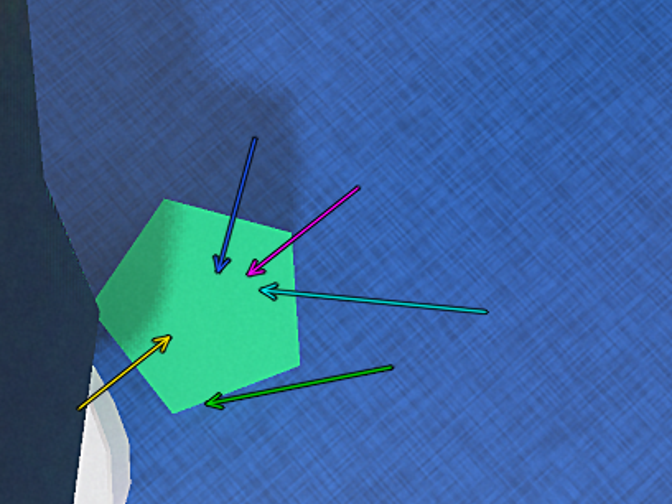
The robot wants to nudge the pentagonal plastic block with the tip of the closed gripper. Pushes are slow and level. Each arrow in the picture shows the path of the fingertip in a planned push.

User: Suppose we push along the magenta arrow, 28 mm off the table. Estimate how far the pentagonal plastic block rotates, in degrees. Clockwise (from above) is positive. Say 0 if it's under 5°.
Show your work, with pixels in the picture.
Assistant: The push goes from (357, 188) to (249, 274).
In the picture, it goes mostly left.
The center of mass is at (203, 315).
The push's line passes through the center of mass.
Pushing left, through the center of mass, slides it with almost no turn.
Answer: 0
